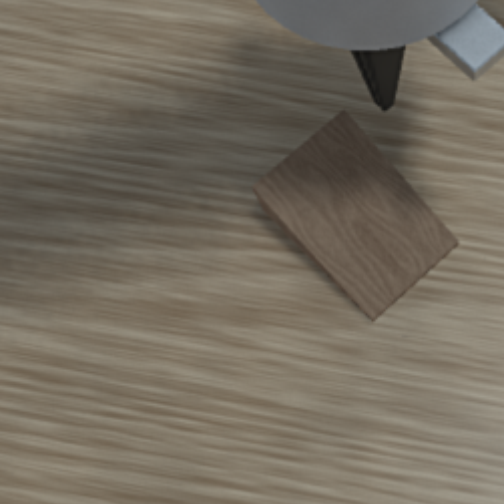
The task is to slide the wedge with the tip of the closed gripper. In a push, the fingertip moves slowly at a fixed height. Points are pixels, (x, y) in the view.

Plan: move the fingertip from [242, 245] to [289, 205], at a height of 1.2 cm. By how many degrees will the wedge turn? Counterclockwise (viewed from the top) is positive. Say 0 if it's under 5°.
-9
